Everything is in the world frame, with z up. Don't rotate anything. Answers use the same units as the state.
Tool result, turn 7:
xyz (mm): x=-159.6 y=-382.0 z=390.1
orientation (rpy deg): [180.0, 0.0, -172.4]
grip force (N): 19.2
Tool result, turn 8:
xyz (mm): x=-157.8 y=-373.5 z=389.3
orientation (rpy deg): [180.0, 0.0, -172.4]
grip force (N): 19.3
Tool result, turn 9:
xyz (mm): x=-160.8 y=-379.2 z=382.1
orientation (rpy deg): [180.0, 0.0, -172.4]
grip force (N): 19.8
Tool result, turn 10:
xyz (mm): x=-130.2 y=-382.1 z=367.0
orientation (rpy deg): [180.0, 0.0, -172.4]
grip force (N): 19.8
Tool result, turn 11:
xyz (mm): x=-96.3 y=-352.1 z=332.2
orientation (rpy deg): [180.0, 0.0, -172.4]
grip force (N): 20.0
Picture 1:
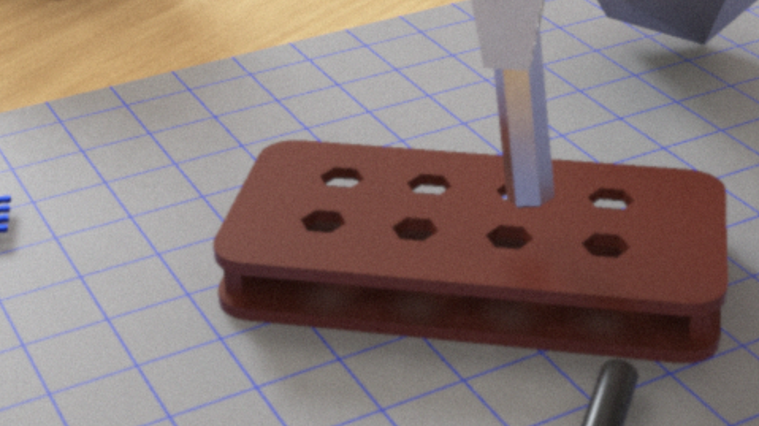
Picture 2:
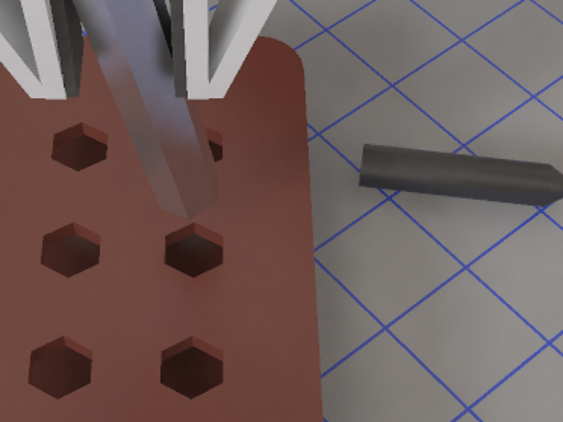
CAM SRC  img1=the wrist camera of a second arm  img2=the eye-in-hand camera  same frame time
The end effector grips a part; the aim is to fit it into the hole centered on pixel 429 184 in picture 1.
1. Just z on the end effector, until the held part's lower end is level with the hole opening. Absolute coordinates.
x=-96.3 y=-352.1 z=325.0

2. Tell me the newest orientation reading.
[180.0, 0.0, -172.4]

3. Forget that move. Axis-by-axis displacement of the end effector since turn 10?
x=33.9 y=30.0 z=-34.8
